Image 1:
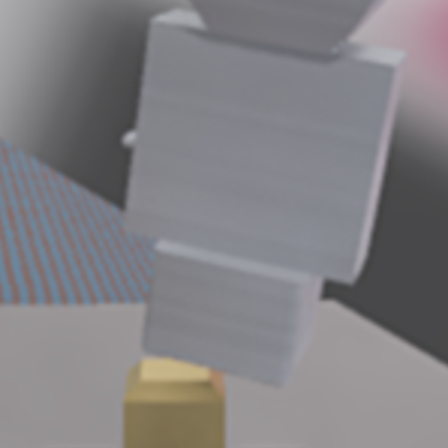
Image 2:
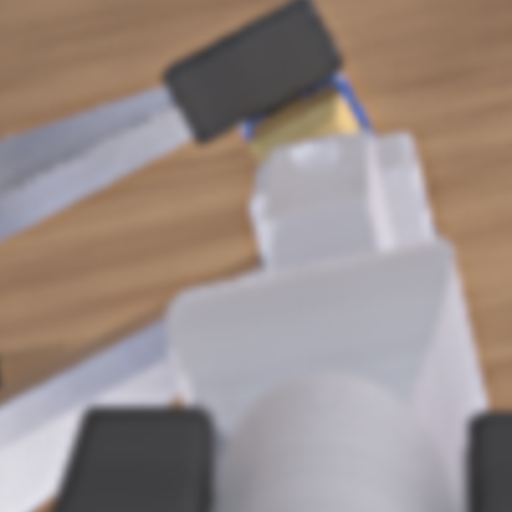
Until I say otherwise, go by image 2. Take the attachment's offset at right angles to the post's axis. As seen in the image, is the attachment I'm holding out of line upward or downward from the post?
downward
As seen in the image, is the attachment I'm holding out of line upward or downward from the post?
downward
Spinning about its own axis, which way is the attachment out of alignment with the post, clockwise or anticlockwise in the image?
It's out clockwise.
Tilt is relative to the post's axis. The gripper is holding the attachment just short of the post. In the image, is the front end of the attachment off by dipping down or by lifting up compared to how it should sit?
up
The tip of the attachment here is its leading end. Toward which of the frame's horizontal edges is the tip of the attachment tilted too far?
Toward the top edge
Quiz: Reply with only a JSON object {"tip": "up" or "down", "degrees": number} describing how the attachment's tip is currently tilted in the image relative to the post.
{"tip": "up", "degrees": 10.8}
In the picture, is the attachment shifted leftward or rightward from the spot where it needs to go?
It's shifted rightward.
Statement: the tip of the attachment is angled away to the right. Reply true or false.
true
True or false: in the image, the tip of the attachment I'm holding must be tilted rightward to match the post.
False
